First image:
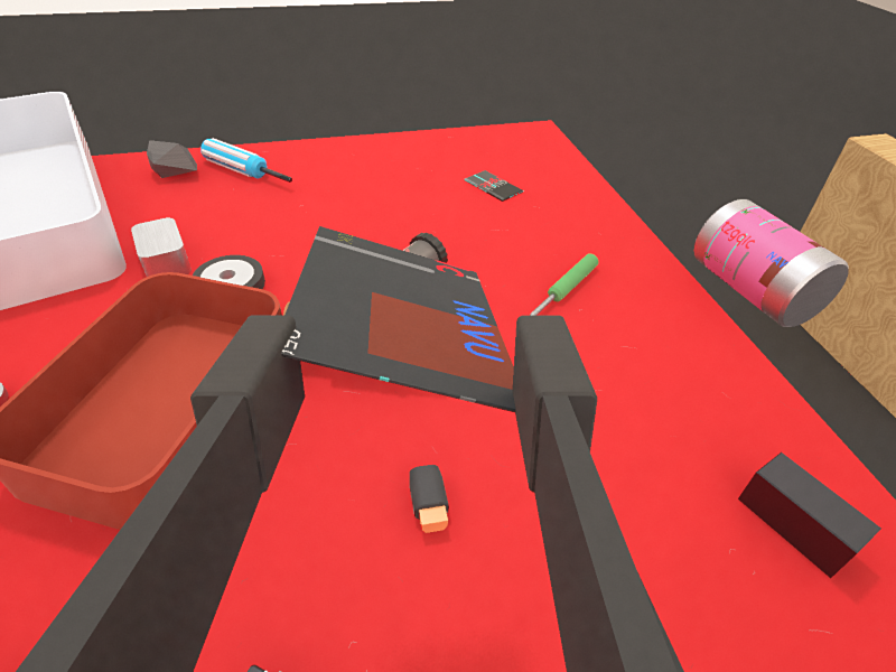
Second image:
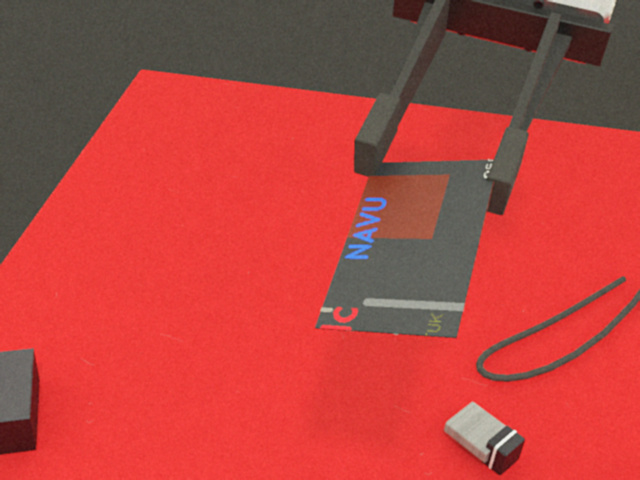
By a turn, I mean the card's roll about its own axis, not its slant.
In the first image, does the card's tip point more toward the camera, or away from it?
Away
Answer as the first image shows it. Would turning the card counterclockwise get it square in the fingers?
Yes
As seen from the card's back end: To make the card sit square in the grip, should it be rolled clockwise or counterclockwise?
Counterclockwise
